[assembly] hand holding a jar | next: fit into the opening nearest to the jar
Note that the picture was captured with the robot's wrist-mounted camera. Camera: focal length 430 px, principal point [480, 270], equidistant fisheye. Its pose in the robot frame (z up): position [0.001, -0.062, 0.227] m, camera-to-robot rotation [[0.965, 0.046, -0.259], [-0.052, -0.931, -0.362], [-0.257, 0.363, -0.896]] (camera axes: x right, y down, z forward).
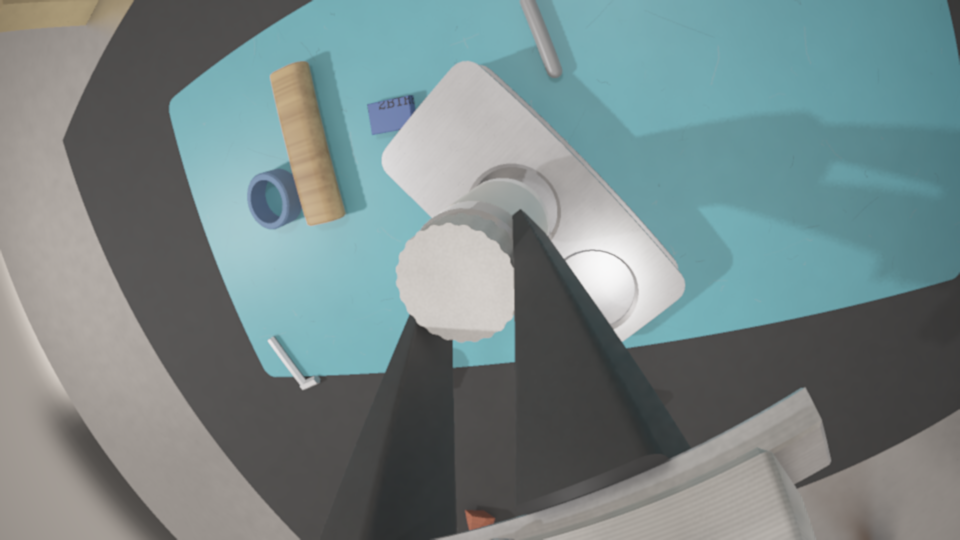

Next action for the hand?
It's lined up and straight, so guide it straight in.
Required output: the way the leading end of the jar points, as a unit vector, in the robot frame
[0.00, 0.00, -1.00]
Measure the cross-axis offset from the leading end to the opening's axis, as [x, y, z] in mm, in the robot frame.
[-0.2, 0.2, 0.0]
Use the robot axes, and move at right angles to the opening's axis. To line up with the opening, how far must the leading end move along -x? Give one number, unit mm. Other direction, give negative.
0.2
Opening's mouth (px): [512, 211]
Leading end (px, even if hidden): [504, 222]
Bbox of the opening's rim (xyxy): [470, 167, 556, 253]
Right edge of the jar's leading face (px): [545, 225]
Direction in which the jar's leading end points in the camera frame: [0.26, -0.36, 0.90]
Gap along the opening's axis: 19.2 mm
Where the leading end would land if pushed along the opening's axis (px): [512, 211]
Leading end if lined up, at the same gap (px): [504, 221]
